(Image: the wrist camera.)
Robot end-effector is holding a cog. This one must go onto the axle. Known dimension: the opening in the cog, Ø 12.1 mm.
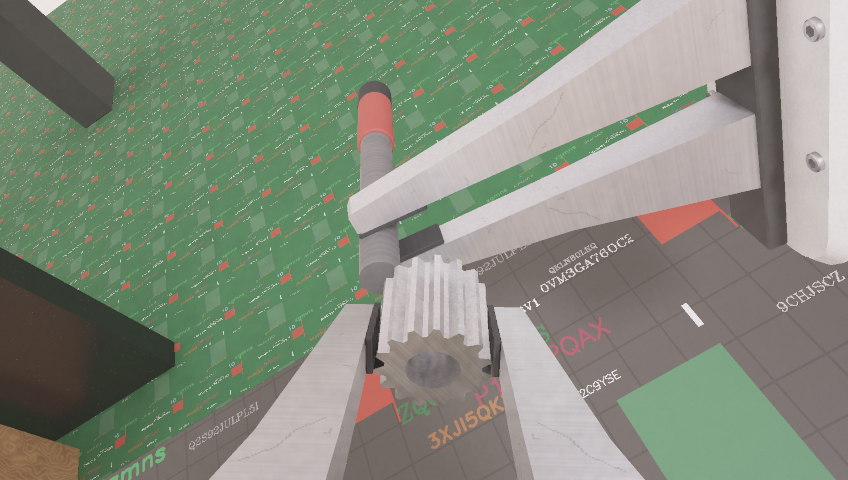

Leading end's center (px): (434, 294)
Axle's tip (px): (380, 278)
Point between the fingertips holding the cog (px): (433, 319)
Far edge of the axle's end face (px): (382, 293)
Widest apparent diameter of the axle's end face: 43 px
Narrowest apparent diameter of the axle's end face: 32 px
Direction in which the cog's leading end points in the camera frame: [0.03, -0.61, 0.79]
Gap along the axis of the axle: 4 mm
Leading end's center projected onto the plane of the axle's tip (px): (432, 282)
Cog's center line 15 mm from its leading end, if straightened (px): (440, 339)
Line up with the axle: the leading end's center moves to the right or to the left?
Left
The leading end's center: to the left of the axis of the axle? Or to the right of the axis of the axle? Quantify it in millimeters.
Right, 13 mm
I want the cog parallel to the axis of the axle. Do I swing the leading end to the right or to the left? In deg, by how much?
Left, 6°
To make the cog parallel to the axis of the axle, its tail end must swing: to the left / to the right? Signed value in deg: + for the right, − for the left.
6
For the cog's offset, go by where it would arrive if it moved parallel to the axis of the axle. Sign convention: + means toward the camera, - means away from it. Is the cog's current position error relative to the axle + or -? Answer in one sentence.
The error is -.
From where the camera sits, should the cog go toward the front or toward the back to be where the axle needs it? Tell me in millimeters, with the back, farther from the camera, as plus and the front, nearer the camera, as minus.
-3 mm
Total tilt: 6°
